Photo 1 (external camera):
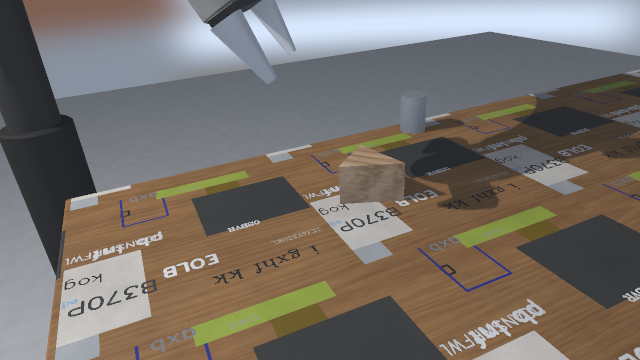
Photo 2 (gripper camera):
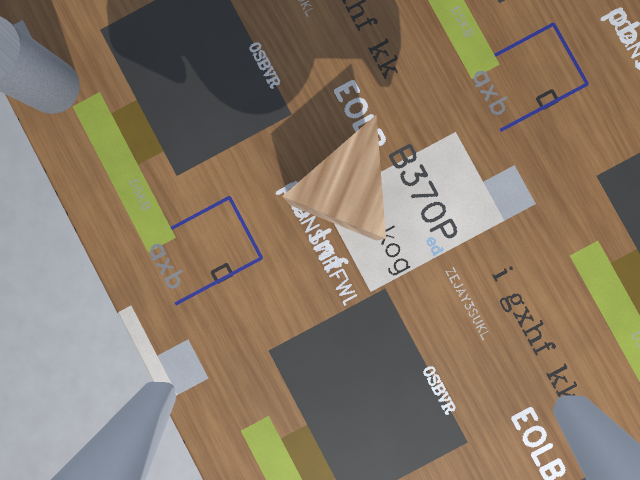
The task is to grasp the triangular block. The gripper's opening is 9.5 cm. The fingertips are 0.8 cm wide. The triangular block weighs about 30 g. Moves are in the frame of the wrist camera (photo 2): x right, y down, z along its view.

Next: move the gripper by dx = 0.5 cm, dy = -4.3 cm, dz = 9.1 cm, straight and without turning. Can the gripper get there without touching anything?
Yes.

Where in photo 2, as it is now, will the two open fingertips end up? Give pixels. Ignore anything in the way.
(253, 229) and (454, 234)

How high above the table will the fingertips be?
3.3 cm

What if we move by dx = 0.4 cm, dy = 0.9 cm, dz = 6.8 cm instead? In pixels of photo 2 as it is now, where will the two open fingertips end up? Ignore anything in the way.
(241, 352) and (470, 360)

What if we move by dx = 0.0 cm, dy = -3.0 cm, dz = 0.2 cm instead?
(178, 271) and (550, 281)

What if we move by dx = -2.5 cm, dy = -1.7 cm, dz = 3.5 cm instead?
(138, 304) and (420, 312)

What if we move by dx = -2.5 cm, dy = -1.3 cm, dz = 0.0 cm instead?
(76, 338) and (454, 350)
